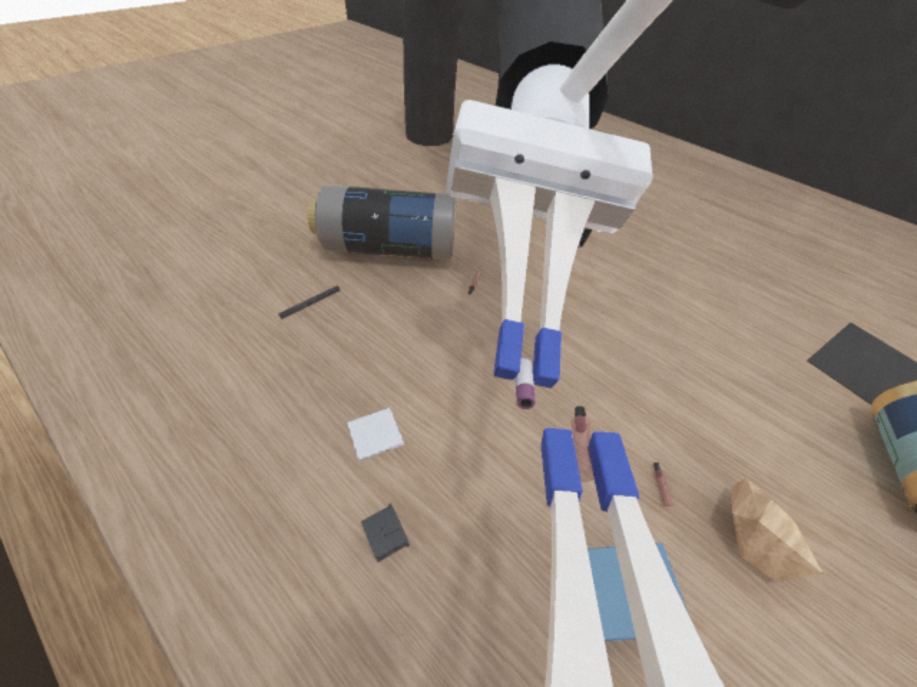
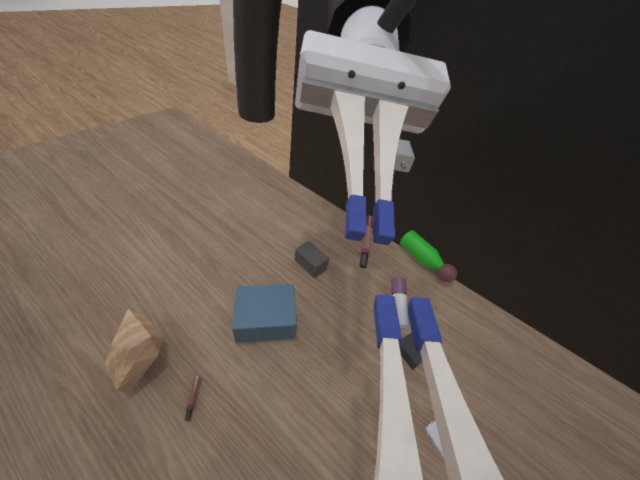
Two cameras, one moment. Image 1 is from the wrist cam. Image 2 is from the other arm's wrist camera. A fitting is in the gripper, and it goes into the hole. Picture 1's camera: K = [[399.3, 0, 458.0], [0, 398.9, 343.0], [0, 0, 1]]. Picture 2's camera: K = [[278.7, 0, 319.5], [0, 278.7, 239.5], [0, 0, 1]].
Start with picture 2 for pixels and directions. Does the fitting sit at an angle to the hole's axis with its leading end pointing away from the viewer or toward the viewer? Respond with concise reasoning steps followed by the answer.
Leading end at (363, 266)
20 mm back along its center line: (367, 233)
If it were straight, that would be at (363, 231)
The difference has a component of 1.0 px away from the viewer
At about 0.94 px/mm, that's 1.0 / 0.94 = 1.1 mm
Its tail end leans asin(1.1 / 20) = 3° that way, so its leading end points toward the viewer
So: toward
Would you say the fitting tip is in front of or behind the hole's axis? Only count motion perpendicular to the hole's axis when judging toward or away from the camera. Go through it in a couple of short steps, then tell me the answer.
Picture 2: leading end at (363, 266), hole at (398, 279)
Picture 1: leading end at (579, 409), hole at (526, 403)
Let g be the gap along the axis, d the offset away from picture 2's camera, and s the offset to the right in picture 2
s ≈ -17.2 mm
In picture 2 it looks 6.5 mm out along the axis: 0.94 g - 0.35 d - 0.02 s = 6.5
In picture 1 it looks 3.2 mm out along the axis: 0.7 g + 0.62 d - 0.37 s = 3.2
Solving: g = 3.3 mm, d = -8.8 mm
So: in front
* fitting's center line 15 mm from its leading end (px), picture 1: (581, 440)
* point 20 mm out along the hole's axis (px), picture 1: (529, 444)
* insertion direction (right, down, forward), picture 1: [0.08, -0.58, 0.81]
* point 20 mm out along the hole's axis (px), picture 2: (396, 244)
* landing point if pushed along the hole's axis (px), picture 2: (362, 273)
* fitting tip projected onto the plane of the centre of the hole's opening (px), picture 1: (578, 403)
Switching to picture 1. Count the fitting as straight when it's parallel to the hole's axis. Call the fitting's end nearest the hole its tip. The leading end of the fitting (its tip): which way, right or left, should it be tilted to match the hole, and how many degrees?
Left, 7°
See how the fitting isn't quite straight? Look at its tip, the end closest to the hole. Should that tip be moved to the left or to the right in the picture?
Left
